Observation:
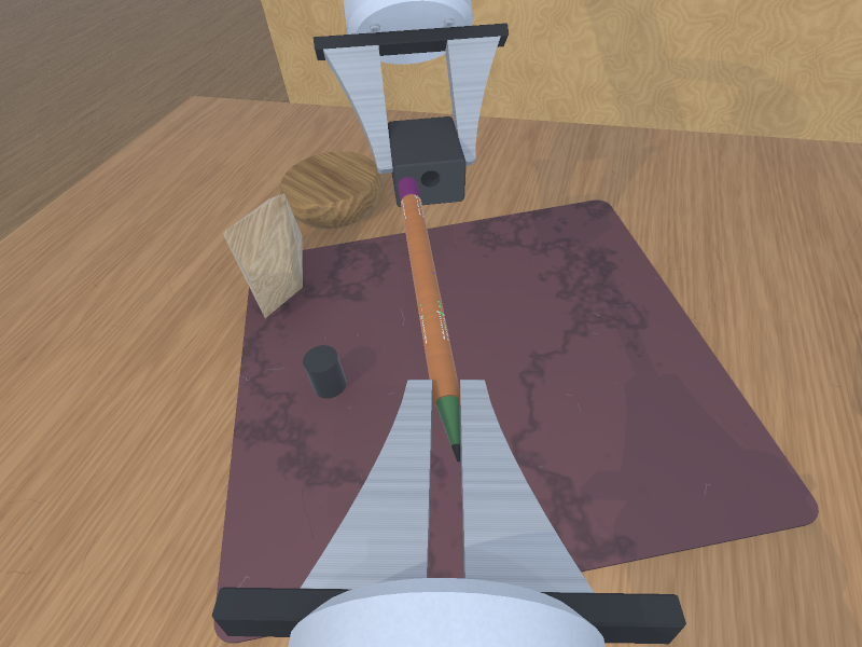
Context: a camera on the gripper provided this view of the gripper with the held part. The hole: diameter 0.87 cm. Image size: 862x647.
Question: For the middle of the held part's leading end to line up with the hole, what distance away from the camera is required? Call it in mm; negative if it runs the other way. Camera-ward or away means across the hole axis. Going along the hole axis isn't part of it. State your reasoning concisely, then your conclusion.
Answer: Leading end at (407, 184), hole at (430, 178)
Gap along the axis ≈ 23.3 mm
Pushed straight in, it lands at (401, 150)
Its miss has a component of 33.8 px closer to the camera
Scale that way ≈ 1.96 px/mm
Offset = 33.8 / 1.96 = 17.2 mm
Answer: +17.2
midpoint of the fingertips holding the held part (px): (446, 386)
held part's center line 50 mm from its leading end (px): (424, 273)
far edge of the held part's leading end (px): (409, 190)
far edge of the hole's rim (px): (431, 186)
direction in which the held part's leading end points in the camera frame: [-0.14, -0.77, 0.62]
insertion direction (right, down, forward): [-0.14, -0.77, 0.62]
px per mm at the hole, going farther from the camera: 1.8
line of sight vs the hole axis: 37 degrees
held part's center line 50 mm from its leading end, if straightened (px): (424, 273)
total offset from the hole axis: 19.9 mm
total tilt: 0 degrees
